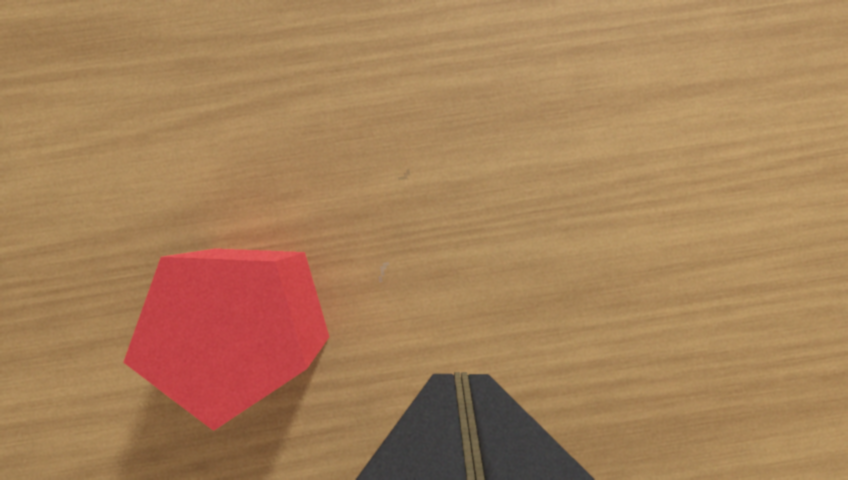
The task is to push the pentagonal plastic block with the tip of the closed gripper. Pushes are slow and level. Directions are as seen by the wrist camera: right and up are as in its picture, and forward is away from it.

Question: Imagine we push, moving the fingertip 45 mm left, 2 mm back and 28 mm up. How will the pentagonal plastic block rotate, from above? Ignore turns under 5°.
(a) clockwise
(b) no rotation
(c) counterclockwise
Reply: c

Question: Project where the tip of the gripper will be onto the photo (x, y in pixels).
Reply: (234, 251)

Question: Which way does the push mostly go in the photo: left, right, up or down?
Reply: left

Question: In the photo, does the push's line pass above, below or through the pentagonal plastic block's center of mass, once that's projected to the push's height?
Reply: Above it
